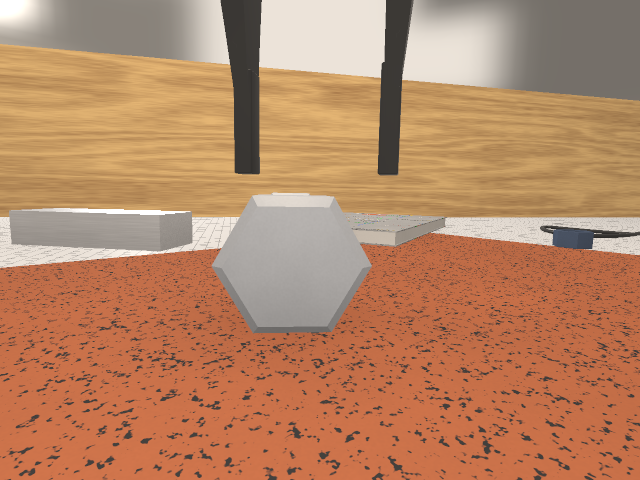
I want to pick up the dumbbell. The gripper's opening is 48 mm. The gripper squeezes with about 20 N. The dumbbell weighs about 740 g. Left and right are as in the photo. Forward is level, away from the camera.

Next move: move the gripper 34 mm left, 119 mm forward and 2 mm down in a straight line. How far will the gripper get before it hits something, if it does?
All the way
